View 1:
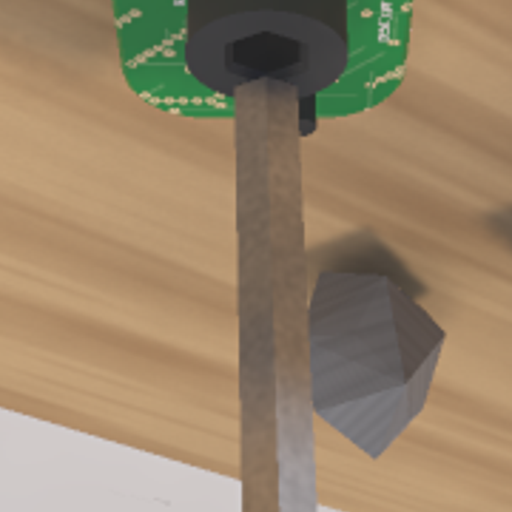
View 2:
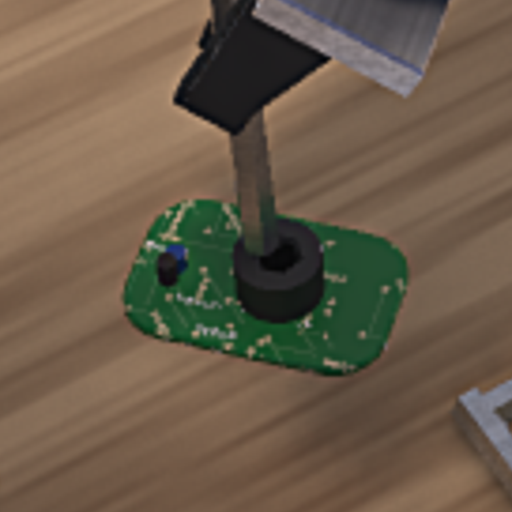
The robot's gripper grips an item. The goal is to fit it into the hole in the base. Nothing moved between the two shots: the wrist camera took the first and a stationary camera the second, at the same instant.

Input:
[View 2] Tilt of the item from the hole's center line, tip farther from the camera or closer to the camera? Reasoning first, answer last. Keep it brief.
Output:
If it were straight, the item would be seen about 39° from end-on
It's seen about 37° from end-on
Its tail end leans 39 - 37 = 2° closer to the camera, so its tip points farther from the camera
Answer: farther
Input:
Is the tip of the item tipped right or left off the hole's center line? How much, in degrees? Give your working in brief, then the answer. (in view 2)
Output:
Tip at [261, 242]
20 mm back along its center line: [250, 164]
If it were straight, that would be at [254, 161]
The difference has a component of 3.3 px left
At about 6.52 px/mm, that's 3.3 / 6.52 = 0.5 mm
Its tail end leans asin(0.5 / 20) = 1° that way, so its tip points right
Answer: right, 1 deg
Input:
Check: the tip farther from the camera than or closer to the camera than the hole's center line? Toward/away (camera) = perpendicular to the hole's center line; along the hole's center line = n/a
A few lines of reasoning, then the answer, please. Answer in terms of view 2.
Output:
View 2: tip at [261, 242], hole at [277, 253]
View 1: tip at [265, 92], hole at [266, 58]
Let g be the gap along the axis, d the offset away from view 2's camera, and s the offset to the right in view 2
s ≈ -2.4 mm
In view 2 it looks 2.0 mm out along the axis: 0.62 g + 0.78 d = 2.0
In view 1 it looks -0.1 mm across the axis (right is positive): -0.92 d - 0.39 s = -0.1
Solving: g = 1.8 mm, d = 1.1 mm
Answer: farther
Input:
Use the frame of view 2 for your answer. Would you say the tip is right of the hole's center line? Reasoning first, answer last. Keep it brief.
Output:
Tip at [261, 242], hole at [277, 253]
Gap along the axis ≈ 1.9 mm
Pushed straight in, it lands at [262, 250]
Its miss has a component of 15.0 px left
Scale that way ≈ 6.34 px/mm
Offset = 15.0 / 6.34 = 2.4 mm
Answer: no
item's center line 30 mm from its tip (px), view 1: [276, 431]
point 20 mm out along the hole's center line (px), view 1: [264, 269]
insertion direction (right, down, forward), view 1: [0.00, -0.76, 0.65]
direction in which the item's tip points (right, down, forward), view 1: [-0.04, -0.77, 0.63]
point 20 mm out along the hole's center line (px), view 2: [270, 172]
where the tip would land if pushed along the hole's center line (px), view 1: [265, 74]
